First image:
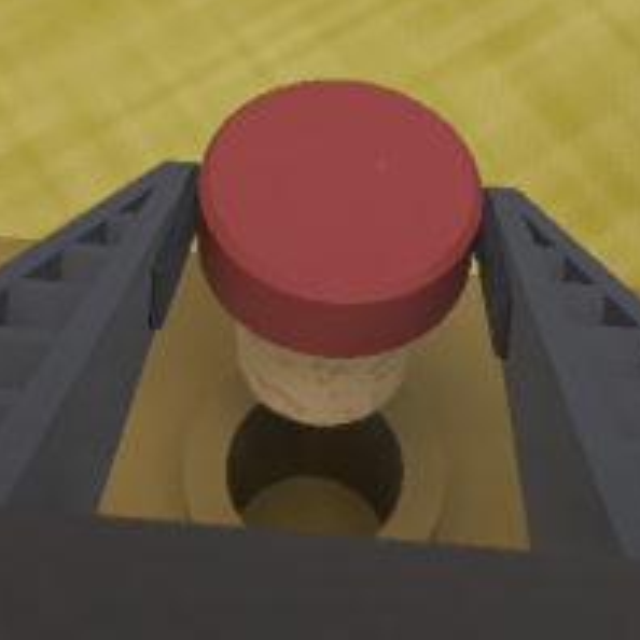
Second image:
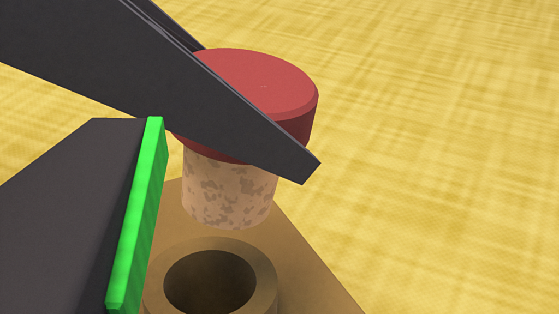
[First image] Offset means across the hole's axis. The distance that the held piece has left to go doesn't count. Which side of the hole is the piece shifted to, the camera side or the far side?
The far side, 4.5 mm.
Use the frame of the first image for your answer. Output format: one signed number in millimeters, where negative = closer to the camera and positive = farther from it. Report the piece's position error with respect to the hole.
4.5
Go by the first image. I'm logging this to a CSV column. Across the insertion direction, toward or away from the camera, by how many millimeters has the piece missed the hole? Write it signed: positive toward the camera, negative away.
-4.5
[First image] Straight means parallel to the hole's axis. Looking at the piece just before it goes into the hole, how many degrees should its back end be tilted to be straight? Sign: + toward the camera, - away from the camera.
+8°
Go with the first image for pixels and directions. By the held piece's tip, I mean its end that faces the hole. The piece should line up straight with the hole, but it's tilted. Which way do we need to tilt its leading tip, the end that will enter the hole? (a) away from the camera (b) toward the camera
a
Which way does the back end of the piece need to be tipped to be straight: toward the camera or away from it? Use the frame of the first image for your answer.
The back end needs to be tipped toward the camera.
